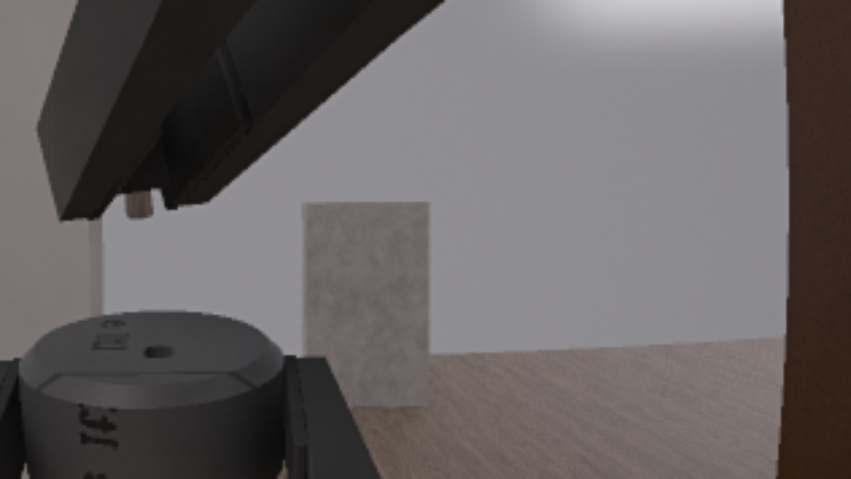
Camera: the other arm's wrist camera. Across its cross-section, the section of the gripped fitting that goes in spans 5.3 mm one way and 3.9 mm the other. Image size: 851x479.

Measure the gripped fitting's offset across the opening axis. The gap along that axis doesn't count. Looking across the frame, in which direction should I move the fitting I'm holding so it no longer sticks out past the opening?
To the right.
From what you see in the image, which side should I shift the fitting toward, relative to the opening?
The right
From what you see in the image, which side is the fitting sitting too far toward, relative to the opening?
The left
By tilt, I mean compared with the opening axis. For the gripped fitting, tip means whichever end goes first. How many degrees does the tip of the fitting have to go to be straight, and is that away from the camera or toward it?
8°, toward the camera
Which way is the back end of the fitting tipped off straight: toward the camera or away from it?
The back end is tipped toward the camera.
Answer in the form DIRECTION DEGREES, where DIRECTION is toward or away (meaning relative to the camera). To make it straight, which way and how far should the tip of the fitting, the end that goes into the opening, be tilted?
toward 8
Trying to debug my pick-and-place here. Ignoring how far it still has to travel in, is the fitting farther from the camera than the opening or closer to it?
Farther
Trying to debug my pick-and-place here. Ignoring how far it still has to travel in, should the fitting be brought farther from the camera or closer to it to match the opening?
Closer
